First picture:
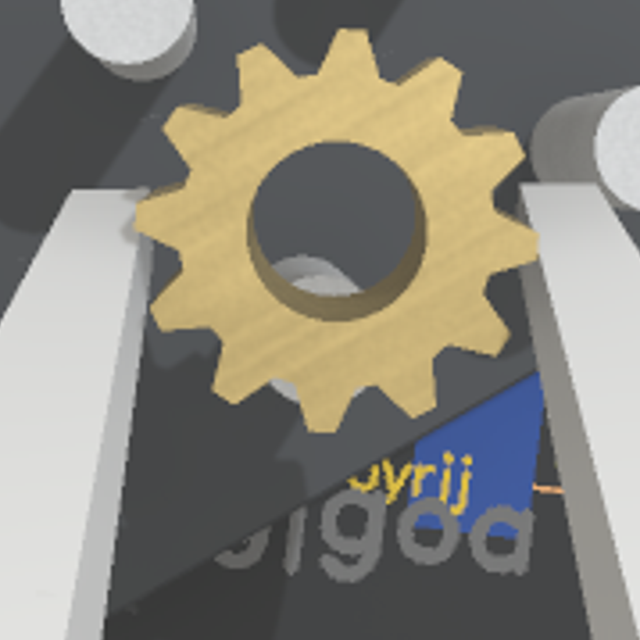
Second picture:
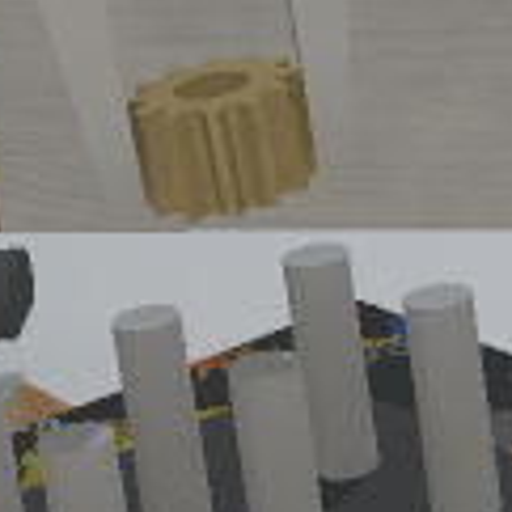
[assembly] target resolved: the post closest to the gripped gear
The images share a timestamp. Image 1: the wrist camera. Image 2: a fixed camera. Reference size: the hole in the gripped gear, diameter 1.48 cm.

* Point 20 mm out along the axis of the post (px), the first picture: [330, 358]
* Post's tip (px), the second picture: [263, 364]
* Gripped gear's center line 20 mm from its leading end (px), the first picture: [336, 231]
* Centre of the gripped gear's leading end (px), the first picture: [334, 215]
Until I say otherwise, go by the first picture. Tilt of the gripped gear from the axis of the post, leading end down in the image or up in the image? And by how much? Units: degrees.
Up, 2 degrees
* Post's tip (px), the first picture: [320, 341]
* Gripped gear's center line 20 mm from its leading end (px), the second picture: [212, 88]
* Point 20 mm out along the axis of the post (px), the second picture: [247, 263]
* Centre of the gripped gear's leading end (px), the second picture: [232, 187]
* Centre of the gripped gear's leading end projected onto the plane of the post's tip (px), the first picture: [317, 207]
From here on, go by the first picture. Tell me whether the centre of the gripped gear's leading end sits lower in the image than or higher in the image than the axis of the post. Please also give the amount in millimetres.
Higher, 14.0 mm
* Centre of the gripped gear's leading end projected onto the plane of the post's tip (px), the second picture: [255, 338]
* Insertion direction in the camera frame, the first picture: [-0.06, 0.01, 1.00]
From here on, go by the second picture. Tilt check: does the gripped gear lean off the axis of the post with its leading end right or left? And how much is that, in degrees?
Right, 2 degrees
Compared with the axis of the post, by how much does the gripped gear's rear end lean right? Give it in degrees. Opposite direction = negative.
-2
